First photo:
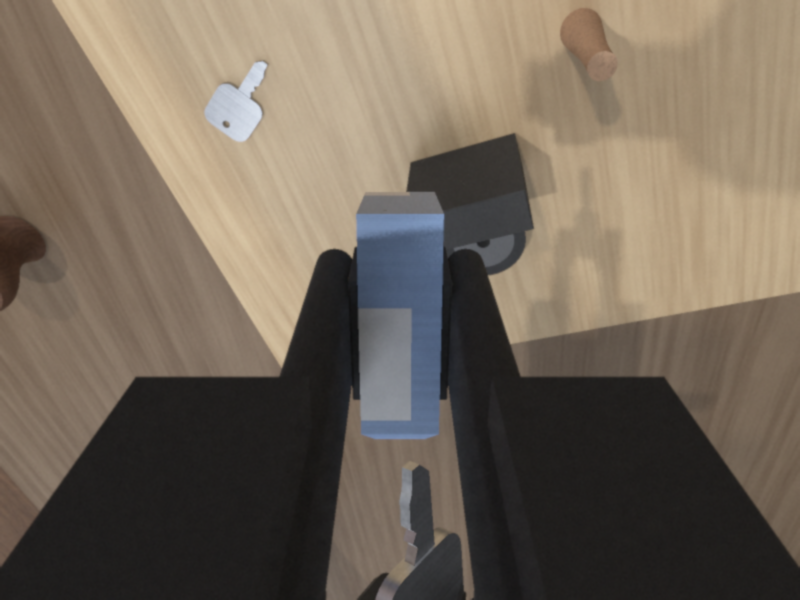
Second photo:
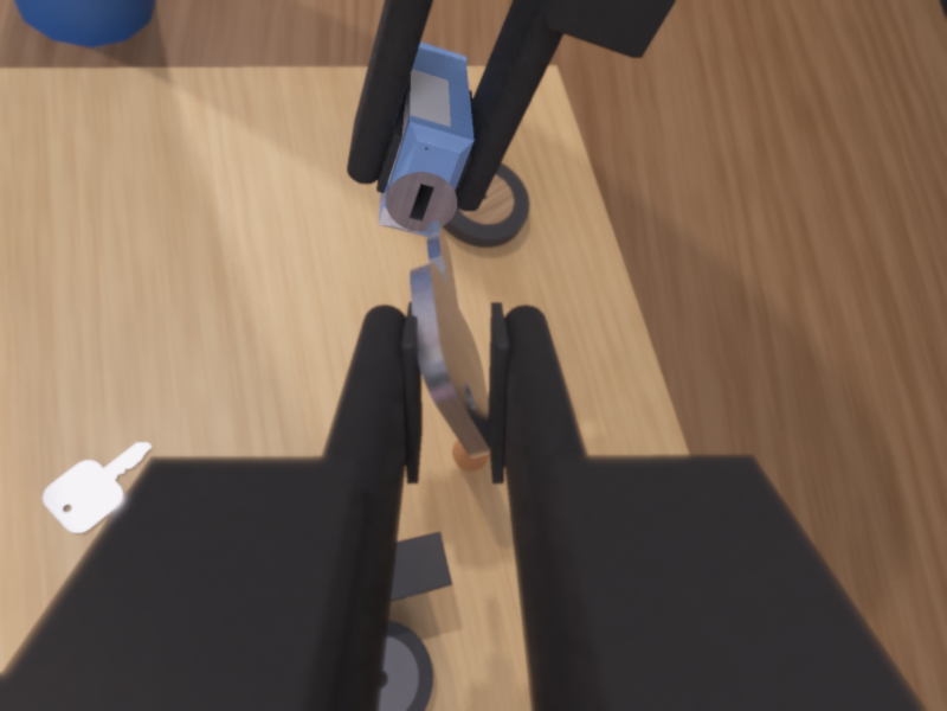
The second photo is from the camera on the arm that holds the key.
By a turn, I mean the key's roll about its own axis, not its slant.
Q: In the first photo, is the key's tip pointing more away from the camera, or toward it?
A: Toward
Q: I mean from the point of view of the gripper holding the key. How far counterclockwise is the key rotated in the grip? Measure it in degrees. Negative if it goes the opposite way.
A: 19.8
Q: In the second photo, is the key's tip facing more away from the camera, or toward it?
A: Away
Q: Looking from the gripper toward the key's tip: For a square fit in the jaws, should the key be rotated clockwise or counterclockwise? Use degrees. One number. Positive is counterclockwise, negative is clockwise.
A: -19.8
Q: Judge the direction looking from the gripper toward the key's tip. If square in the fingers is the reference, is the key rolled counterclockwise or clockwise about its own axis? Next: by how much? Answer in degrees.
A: Counterclockwise, 19.8°
